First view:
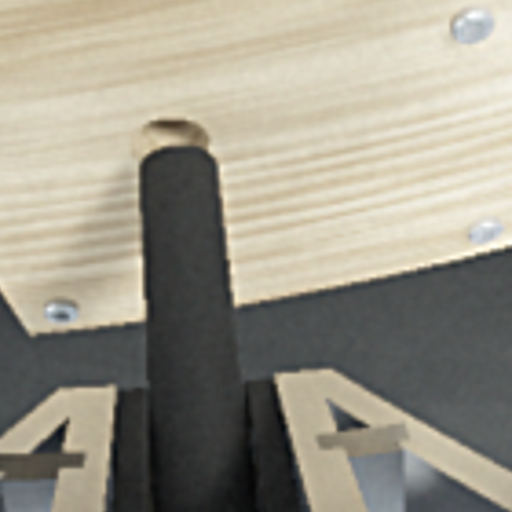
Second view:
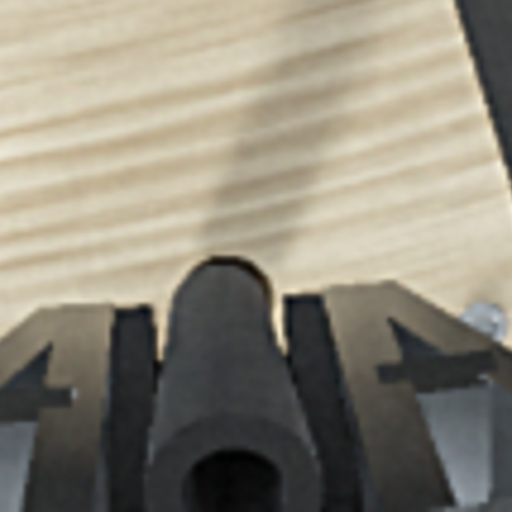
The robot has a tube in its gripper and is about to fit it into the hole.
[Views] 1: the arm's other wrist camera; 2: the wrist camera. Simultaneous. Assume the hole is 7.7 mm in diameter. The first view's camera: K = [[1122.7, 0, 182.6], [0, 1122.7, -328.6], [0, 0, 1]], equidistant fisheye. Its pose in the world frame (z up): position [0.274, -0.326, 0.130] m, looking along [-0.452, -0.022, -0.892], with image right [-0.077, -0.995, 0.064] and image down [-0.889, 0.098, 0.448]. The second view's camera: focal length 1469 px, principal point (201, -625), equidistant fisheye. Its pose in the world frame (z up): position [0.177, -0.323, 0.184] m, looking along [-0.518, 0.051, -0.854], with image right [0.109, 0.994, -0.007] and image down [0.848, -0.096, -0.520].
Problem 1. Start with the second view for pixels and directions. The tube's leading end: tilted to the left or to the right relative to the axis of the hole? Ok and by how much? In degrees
0°
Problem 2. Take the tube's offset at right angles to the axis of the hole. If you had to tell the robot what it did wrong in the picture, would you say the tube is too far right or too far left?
I'd say it's too far left.
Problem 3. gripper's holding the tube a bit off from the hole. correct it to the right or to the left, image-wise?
to the right
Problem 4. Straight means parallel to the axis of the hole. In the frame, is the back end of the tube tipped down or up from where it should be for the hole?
down
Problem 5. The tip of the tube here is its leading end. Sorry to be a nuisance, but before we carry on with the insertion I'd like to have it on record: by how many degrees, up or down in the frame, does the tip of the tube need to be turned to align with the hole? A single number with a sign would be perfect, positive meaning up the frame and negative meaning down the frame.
-4°
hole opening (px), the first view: (169, 143)
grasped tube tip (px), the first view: (178, 170)
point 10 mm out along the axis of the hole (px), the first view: (175, 226)
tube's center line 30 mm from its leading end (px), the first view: (201, 450)
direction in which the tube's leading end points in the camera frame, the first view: [-0.06, -0.39, 0.92]
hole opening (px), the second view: (226, 300)
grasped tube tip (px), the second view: (218, 309)
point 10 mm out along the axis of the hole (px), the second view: (227, 311)
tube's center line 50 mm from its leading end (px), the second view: (231, 468)
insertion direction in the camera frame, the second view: [0.01, 0.52, 0.85]
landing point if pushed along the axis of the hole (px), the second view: (218, 305)
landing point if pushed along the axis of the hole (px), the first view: (176, 140)
